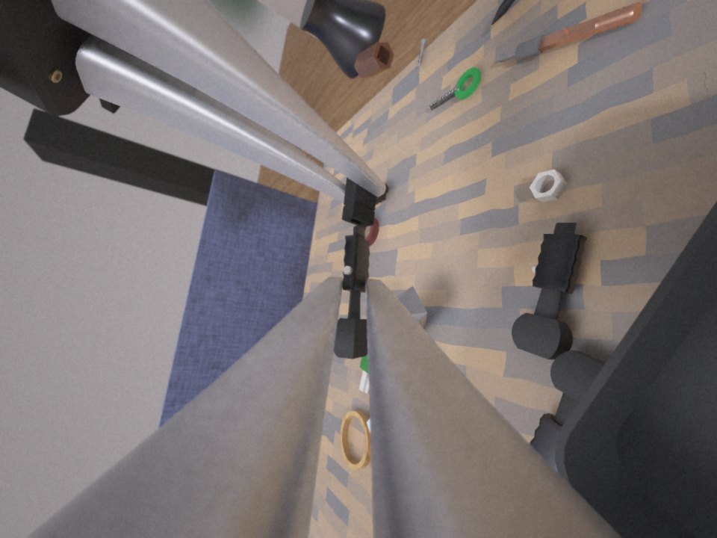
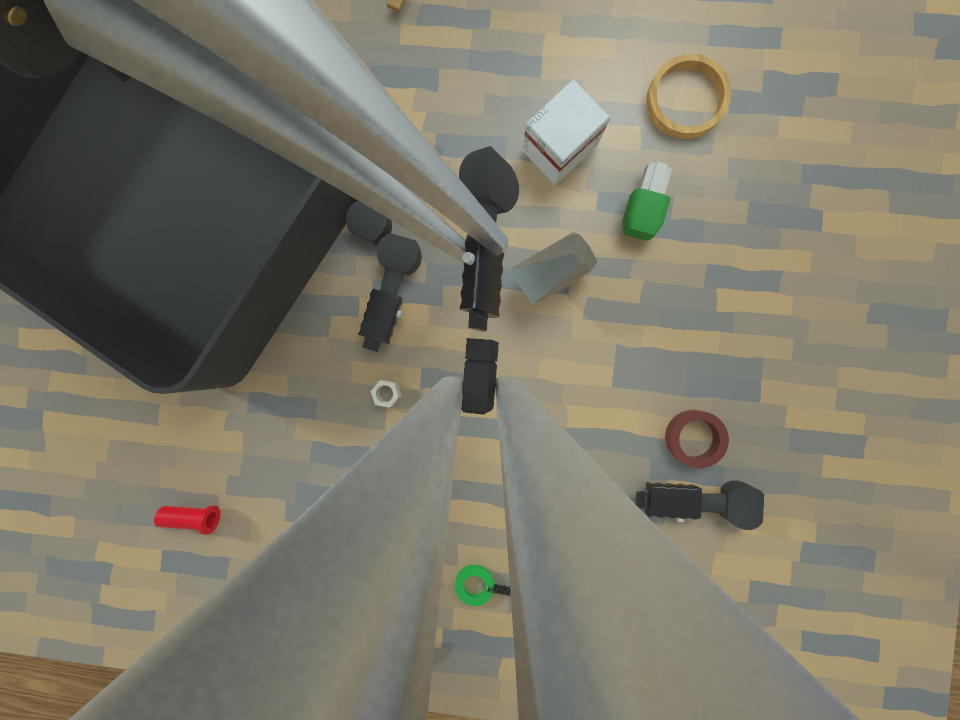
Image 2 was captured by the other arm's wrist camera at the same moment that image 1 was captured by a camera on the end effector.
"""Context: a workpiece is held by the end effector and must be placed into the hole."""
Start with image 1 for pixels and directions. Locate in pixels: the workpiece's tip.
[358, 228]
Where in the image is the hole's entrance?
[357, 222]
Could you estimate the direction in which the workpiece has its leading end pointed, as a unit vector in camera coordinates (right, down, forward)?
[0.05, -0.99, 0.15]
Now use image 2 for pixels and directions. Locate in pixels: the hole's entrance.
[483, 340]
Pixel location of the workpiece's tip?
[478, 329]
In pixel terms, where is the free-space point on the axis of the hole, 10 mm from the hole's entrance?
[485, 310]
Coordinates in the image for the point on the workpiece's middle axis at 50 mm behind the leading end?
[489, 186]
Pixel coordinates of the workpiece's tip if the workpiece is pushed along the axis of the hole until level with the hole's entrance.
[477, 340]
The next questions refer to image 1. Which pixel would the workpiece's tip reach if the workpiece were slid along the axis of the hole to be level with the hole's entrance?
[359, 221]
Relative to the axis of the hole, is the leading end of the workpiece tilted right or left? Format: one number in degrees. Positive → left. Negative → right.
3.2
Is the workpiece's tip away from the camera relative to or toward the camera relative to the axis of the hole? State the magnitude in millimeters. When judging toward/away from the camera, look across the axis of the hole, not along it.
Toward, 2 mm
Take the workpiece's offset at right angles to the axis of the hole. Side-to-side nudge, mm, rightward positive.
-1 mm
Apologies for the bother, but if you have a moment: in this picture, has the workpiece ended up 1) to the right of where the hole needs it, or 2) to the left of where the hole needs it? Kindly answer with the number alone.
1
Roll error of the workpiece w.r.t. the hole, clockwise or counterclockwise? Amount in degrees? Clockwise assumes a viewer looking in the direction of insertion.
Clockwise, 22.7°
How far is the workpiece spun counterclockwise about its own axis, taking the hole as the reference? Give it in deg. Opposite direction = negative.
-22.7
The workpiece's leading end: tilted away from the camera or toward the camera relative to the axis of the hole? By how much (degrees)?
Toward, 1.4°
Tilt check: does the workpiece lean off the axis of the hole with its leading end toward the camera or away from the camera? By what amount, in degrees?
Toward, 1.4°
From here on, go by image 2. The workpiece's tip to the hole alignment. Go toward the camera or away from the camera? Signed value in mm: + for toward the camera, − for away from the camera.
0
